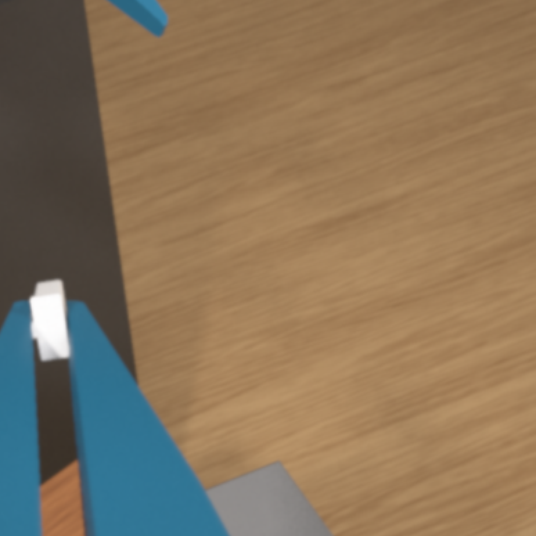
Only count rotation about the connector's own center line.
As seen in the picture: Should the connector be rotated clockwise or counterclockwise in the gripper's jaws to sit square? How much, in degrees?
10° clockwise
